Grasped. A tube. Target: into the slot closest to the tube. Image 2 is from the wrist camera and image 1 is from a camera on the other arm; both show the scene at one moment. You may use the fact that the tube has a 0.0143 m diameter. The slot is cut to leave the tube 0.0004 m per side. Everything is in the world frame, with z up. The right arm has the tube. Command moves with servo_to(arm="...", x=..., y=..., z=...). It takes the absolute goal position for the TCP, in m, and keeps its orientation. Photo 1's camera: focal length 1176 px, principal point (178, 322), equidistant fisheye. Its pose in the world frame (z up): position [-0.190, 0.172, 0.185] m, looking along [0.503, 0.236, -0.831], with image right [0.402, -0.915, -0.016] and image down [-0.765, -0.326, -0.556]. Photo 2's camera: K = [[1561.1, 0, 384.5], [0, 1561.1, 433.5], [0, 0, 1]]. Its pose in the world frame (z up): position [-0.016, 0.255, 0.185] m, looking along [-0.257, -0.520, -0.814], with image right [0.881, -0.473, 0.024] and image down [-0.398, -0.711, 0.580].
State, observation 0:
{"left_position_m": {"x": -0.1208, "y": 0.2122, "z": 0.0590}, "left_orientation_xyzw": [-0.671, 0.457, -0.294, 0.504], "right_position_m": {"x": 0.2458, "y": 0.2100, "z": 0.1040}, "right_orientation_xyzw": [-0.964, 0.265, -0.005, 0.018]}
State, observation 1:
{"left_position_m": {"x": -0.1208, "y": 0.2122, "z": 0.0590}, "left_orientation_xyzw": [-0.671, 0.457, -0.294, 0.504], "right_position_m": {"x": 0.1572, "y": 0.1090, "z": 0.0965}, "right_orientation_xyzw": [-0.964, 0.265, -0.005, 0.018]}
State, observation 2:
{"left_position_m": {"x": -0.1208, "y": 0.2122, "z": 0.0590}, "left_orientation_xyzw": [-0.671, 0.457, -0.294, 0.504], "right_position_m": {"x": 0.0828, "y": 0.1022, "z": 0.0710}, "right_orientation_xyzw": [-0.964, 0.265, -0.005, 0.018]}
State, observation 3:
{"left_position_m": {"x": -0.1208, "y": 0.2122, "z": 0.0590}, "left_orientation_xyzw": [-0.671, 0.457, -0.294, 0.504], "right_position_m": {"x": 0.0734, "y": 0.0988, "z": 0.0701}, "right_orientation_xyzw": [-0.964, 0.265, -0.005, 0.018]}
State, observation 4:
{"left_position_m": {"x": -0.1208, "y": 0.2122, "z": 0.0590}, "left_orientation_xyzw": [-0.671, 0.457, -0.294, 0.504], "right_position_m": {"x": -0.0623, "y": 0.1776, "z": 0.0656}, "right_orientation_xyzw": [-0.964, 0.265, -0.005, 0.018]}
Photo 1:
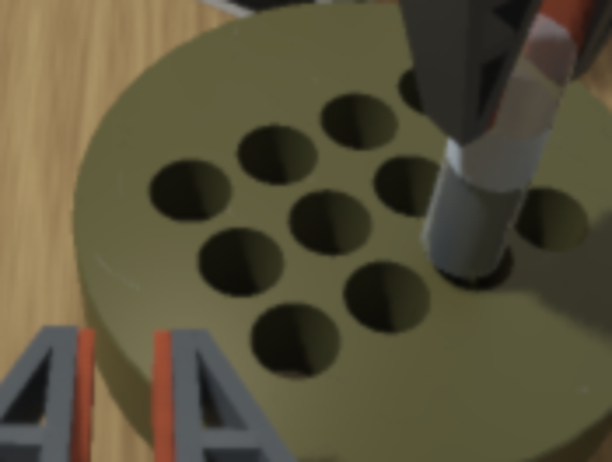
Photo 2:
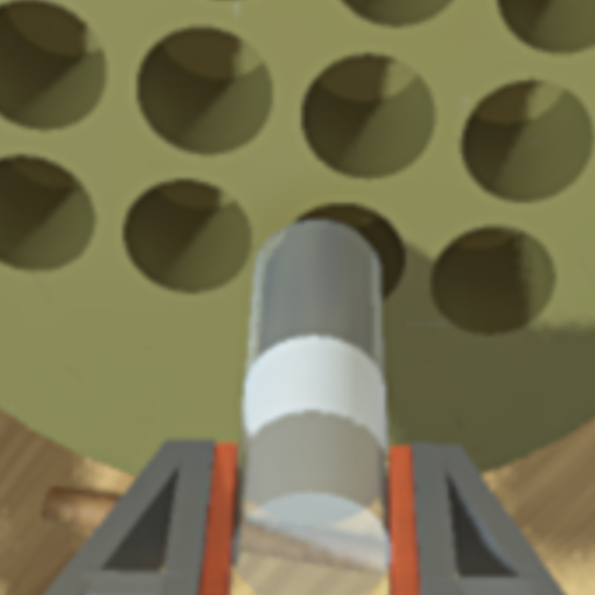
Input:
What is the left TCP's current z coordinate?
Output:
0.0590
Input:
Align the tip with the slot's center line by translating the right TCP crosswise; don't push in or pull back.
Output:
servo_to(arm="right", x=-0.0603, y=0.1754, z=0.0656)
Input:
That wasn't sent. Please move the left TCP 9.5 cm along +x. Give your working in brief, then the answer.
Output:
Now at {"x": -0.1208, "y": 0.2122, "z": 0.0590}
Move by {"x": 0.0950, "y": 0.0000, "z": 0.0000}
x: -0.1208 + 0.0950 = -0.0258
y: 0.2122 + 0.0000 = 0.2122
z: 0.0590 + 0.0000 = 0.0590
So: servo_to(arm="left", x=-0.0258, y=0.2122, z=0.0590)
